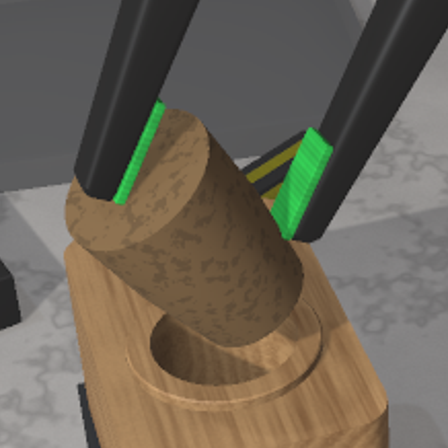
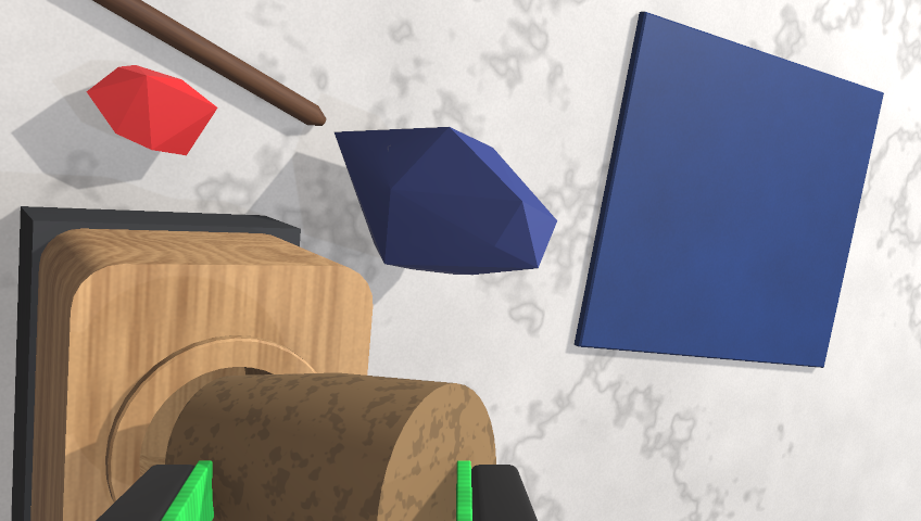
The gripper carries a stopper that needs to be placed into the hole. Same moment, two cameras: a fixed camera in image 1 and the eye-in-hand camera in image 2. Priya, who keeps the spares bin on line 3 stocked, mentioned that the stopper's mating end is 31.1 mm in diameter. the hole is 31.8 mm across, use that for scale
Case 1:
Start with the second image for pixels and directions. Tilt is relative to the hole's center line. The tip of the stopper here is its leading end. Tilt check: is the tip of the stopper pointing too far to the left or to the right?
left
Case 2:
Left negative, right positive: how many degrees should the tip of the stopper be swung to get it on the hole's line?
30°
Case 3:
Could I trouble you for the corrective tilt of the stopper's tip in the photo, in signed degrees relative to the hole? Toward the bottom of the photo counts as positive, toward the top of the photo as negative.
-2°
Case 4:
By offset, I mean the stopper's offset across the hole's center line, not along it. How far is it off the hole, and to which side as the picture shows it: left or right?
4.9 mm to the left
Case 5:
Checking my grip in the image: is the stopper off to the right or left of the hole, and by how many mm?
Left, 4.9 mm
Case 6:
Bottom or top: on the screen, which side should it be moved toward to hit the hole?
bottom
